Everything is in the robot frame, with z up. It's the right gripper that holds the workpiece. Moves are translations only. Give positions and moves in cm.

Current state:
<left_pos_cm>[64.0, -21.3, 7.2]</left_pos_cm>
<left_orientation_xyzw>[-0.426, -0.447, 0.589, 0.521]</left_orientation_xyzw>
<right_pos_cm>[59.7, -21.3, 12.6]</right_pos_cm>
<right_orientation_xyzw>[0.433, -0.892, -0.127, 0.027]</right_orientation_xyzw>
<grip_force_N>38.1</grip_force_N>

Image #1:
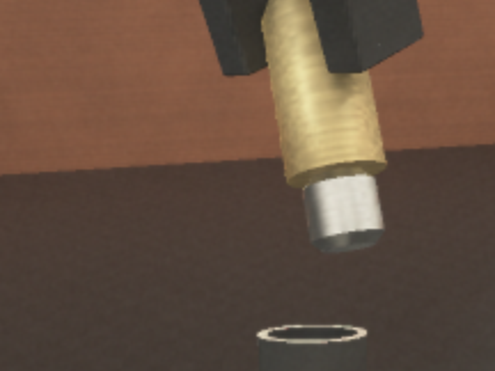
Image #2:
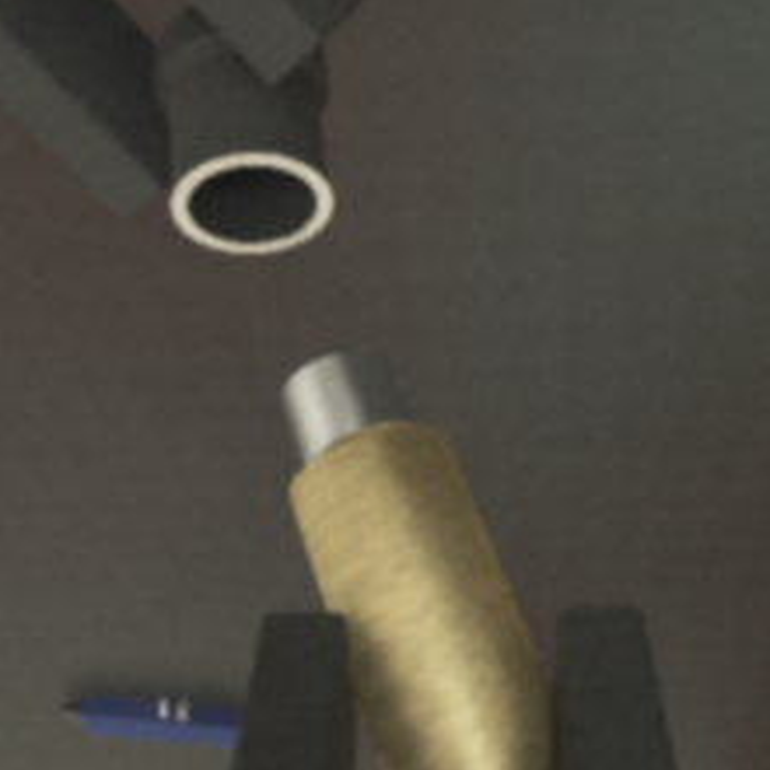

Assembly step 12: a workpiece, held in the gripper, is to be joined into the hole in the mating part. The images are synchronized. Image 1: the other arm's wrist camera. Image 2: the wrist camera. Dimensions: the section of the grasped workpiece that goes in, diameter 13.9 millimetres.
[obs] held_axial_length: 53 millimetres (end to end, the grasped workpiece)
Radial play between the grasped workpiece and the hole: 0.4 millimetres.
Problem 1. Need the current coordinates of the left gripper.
[64.0, -21.3, 7.2]
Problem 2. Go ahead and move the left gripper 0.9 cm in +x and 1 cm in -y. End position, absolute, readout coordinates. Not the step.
[64.9, -22.3, 7.2]
